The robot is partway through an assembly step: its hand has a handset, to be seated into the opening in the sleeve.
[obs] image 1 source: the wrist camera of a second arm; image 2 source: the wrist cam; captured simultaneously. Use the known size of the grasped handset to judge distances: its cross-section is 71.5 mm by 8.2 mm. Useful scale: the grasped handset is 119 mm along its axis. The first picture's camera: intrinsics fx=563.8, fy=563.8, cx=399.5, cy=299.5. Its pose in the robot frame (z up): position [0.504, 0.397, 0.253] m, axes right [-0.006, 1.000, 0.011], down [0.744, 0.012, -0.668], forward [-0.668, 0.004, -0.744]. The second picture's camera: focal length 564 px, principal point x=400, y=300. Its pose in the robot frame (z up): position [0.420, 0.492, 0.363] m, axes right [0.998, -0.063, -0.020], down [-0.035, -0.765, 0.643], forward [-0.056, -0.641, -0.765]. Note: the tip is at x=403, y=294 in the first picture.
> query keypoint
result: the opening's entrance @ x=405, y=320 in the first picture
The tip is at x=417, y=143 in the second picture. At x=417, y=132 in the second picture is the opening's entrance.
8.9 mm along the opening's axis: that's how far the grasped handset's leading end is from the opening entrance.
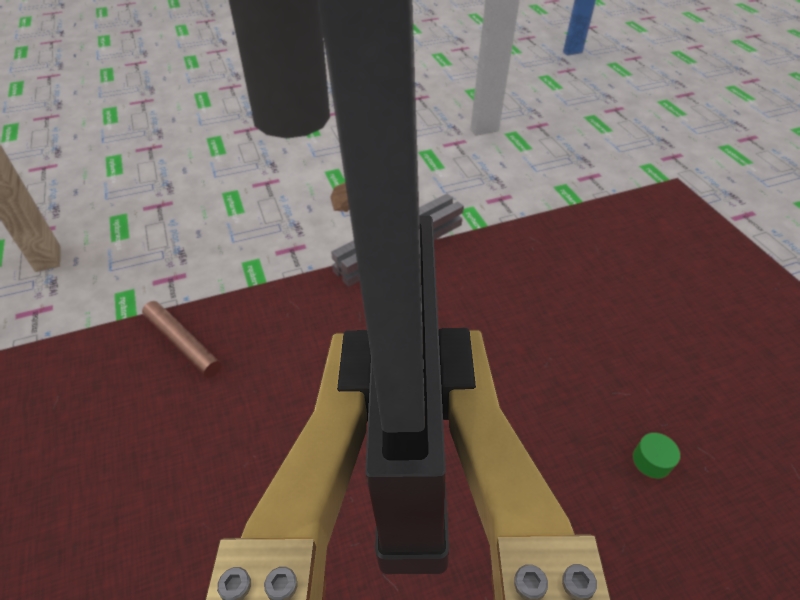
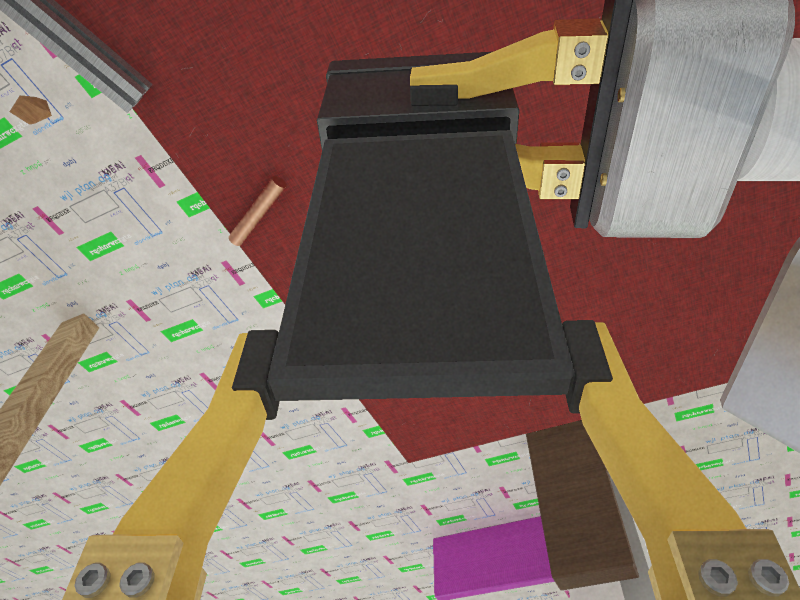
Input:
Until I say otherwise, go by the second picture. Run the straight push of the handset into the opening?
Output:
Yes. It's lined up and straight, so push it straight in.
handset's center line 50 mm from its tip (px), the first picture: x=389, y=88
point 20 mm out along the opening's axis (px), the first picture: x=401, y=260
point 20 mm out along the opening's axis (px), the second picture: x=417, y=157
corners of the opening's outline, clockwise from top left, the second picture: x=325, y=125, x=510, y=116, x=509, y=138, x=329, y=147
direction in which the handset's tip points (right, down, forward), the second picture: [0.02, -0.69, 0.72]
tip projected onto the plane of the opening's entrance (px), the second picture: x=417, y=132
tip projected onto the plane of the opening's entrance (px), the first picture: x=405, y=319
